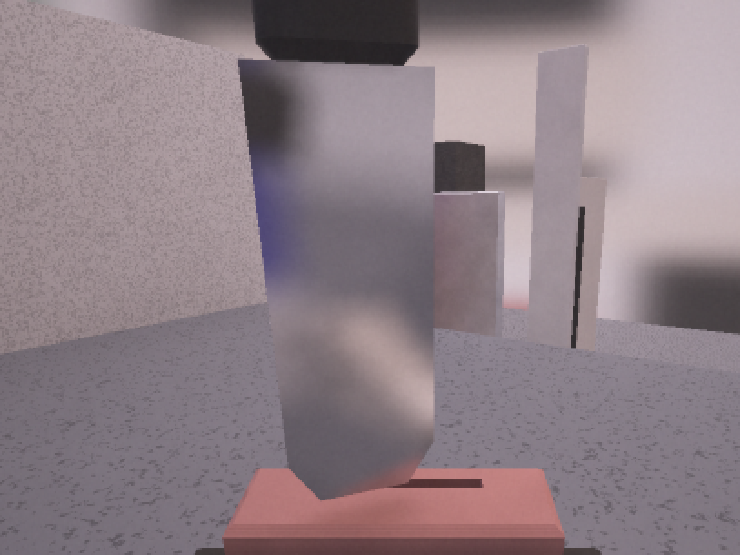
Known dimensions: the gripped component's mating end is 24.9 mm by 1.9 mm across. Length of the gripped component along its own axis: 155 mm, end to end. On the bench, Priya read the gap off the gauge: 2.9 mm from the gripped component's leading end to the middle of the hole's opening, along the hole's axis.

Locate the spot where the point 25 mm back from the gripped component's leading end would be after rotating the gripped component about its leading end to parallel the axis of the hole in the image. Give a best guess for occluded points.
(357, 362)

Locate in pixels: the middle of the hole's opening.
(414, 482)

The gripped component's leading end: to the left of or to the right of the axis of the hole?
Left

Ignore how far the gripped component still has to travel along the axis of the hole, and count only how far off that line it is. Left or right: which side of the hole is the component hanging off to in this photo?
left

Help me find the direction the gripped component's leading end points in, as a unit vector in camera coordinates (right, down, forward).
[0.00, 0.92, 0.38]

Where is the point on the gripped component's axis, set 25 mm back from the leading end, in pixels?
(357, 361)

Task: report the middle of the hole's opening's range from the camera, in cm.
10.2 cm

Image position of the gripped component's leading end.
(365, 490)

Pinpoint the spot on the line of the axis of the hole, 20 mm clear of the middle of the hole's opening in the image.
(413, 389)

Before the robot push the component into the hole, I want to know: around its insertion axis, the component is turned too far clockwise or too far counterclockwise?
Too far counterclockwise

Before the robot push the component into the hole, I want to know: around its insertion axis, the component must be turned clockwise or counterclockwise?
Clockwise

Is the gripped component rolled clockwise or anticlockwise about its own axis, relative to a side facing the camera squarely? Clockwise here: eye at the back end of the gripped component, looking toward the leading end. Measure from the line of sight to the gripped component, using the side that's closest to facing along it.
Anticlockwise

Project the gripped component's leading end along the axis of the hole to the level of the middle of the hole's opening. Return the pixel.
(365, 503)

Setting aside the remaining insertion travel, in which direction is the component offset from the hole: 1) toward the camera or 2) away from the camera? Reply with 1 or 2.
1

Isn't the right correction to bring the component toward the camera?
No

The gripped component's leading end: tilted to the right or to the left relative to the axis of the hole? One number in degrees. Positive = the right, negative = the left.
0
